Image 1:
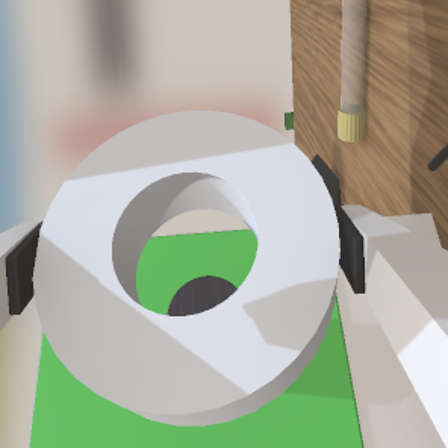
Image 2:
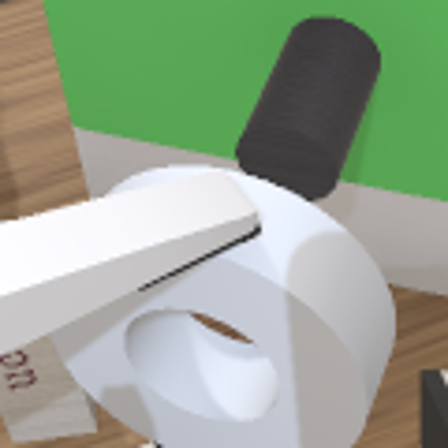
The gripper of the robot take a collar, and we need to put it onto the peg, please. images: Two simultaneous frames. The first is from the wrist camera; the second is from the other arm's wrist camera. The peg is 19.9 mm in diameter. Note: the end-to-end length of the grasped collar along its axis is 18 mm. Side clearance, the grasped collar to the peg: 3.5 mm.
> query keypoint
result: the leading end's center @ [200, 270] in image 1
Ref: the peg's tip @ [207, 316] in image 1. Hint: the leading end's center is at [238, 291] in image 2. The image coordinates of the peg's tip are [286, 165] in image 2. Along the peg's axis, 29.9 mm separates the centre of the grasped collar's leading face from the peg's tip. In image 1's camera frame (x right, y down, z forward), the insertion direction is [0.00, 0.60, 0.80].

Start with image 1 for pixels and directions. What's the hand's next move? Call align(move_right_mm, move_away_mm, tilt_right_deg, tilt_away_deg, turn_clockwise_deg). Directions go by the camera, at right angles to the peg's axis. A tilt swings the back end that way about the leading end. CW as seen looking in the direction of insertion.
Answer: align(-0.1, -0.9, 6, 0, 0)
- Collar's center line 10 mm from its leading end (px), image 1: [191, 253]
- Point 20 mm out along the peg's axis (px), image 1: [203, 290]
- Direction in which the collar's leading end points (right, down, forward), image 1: [0.10, 0.58, 0.81]
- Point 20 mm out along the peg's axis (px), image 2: [251, 246]
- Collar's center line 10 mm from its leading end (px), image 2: [217, 333]
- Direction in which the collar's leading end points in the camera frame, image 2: [0.31, -0.60, 0.74]
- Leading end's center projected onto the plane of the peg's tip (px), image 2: [291, 166]
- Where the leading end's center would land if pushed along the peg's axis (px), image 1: [207, 312]
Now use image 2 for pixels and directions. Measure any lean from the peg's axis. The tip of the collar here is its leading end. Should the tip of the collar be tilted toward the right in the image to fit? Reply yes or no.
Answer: no
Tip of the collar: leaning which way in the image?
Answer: Right
